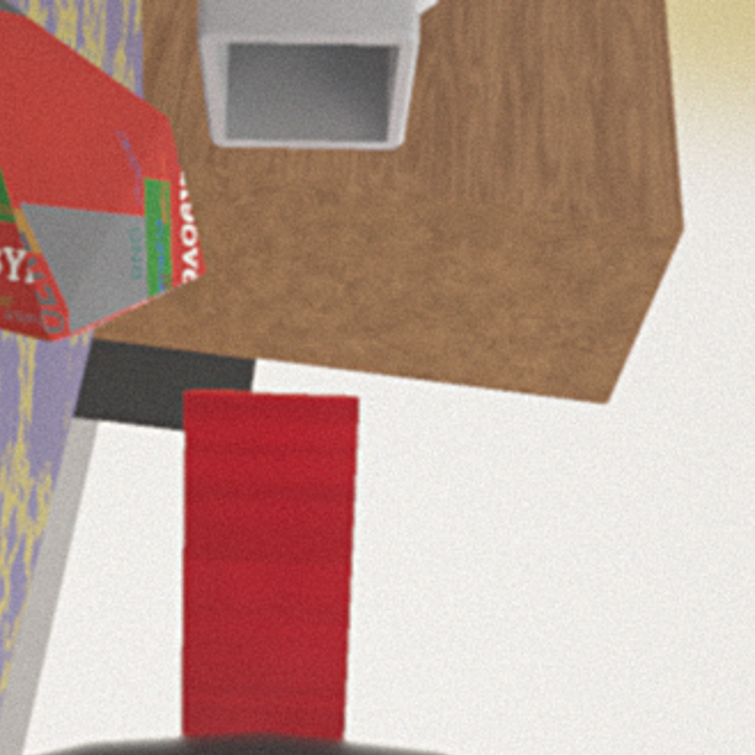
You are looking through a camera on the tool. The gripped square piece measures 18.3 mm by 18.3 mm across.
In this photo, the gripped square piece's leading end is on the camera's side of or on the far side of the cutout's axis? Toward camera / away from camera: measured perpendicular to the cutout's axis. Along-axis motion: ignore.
far side

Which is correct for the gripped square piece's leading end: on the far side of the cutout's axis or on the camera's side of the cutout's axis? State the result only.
far side

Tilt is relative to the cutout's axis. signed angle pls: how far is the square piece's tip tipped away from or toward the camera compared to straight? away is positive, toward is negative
-20°

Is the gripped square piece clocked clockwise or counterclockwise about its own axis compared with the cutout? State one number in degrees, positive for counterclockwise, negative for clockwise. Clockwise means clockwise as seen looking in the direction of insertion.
0

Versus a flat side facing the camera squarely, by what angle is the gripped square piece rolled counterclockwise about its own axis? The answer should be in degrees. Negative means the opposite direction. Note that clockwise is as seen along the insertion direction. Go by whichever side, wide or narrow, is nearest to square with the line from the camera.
+2

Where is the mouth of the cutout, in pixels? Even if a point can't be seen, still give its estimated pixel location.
[306, 95]

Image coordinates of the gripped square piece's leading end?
[274, 393]

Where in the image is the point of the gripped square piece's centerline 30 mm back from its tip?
[267, 658]

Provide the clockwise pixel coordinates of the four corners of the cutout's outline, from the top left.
[215, 42], [400, 44], [387, 142], [225, 140]

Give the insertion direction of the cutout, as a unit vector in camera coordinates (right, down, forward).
[0.03, -0.99, 0.10]

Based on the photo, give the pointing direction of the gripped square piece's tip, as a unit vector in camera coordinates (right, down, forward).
[0.03, -0.97, -0.24]

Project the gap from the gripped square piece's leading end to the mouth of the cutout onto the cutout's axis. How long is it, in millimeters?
30.9 mm

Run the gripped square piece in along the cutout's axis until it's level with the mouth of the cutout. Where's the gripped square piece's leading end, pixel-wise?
[281, 127]
